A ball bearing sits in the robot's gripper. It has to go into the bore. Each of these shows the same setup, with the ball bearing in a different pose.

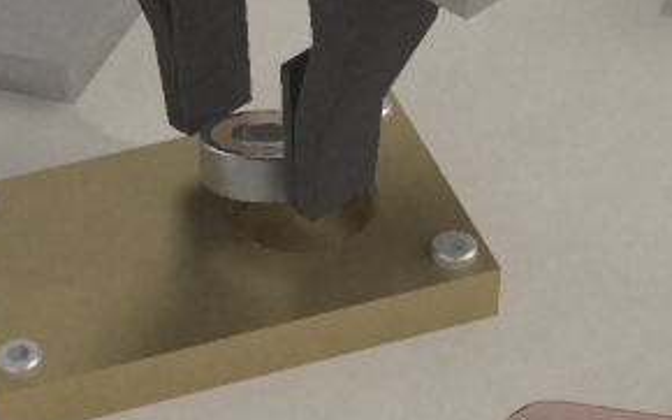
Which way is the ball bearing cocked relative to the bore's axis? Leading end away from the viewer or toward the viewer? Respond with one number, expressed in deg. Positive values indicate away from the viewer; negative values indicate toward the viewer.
-18
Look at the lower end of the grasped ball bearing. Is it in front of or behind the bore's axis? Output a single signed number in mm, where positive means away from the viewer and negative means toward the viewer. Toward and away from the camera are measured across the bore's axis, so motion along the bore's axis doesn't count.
+2.2
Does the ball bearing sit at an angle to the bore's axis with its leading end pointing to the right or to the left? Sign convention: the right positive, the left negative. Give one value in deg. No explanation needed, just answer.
-3
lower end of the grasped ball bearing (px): (269, 174)
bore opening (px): (300, 199)

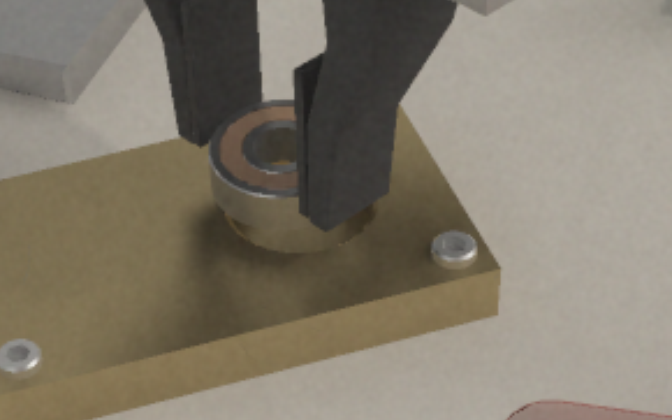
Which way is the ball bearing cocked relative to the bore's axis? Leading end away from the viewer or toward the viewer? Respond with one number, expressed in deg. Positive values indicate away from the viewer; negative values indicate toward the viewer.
+3
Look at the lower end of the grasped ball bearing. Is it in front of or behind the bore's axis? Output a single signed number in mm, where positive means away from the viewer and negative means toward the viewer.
-1.2
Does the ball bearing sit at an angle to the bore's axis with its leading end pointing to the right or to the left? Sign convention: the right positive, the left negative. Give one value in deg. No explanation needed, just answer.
0
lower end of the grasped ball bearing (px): (282, 179)
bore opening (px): (300, 199)

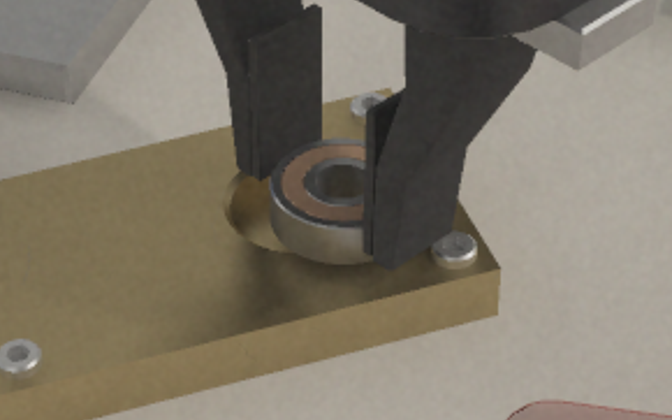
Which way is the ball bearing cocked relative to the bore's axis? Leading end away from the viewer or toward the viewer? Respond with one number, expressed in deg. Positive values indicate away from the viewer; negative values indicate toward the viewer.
-2
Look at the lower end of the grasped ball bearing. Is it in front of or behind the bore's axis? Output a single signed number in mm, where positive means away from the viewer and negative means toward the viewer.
-5.7
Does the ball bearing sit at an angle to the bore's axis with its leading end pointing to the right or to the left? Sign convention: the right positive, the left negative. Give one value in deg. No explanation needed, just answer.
-2
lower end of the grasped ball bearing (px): (341, 217)
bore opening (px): (300, 199)

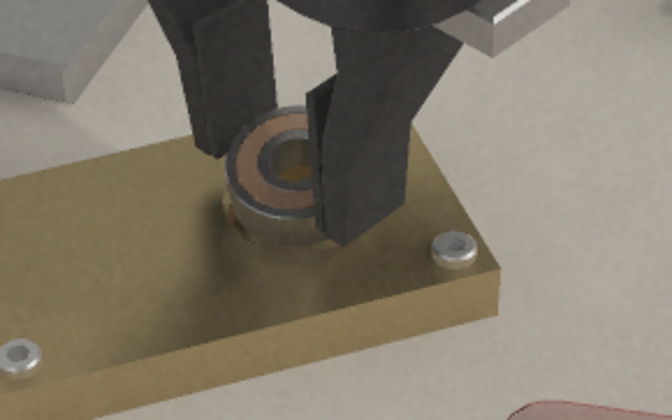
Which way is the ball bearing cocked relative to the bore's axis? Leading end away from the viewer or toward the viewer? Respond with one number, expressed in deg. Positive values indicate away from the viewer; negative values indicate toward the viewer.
+12
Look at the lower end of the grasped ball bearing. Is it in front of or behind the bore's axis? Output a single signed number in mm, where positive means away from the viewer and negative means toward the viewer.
0.0
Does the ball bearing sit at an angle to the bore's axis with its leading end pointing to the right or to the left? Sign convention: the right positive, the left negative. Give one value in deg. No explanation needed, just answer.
+3
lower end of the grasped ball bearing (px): (300, 187)
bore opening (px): (300, 199)

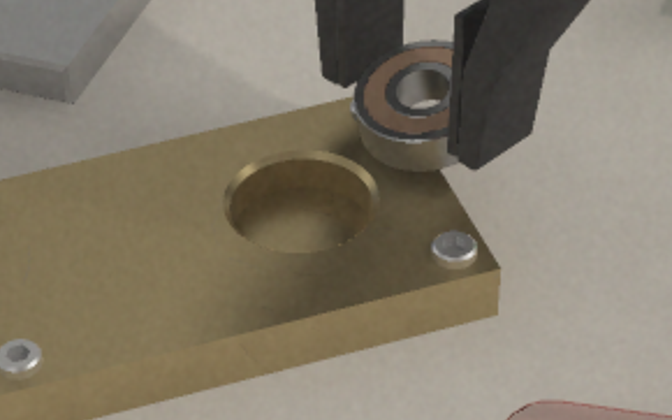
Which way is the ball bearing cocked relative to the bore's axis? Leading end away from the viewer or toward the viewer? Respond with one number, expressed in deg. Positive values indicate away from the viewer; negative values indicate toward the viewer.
+8
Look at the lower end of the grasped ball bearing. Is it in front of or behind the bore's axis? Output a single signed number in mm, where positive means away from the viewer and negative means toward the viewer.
+15.7
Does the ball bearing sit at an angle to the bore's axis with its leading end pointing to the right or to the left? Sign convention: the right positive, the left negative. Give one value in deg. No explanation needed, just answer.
+9
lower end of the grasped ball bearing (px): (428, 119)
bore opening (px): (300, 199)

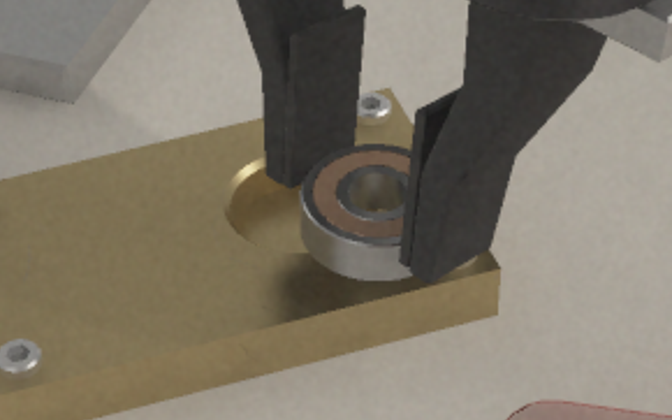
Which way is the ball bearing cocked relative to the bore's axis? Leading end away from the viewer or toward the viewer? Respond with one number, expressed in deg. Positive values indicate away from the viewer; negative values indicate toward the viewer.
+1
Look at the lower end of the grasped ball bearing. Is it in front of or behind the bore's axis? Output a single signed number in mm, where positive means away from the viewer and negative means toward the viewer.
-14.5
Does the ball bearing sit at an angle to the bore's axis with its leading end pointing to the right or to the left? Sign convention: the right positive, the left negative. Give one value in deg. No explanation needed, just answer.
-3
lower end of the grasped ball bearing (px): (374, 227)
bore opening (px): (300, 199)

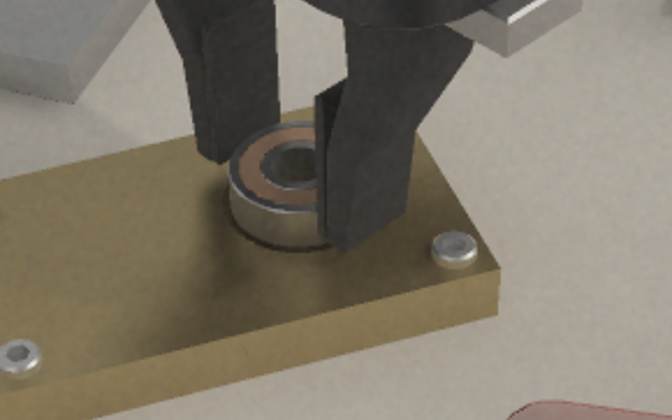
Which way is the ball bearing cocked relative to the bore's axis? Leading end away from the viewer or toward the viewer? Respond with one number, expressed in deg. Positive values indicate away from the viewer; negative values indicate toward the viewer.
0
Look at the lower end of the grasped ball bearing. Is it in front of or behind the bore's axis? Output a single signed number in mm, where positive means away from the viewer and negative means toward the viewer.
0.0
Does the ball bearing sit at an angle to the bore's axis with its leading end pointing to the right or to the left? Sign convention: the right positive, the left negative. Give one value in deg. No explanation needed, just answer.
0
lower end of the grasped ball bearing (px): (300, 199)
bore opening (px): (300, 199)
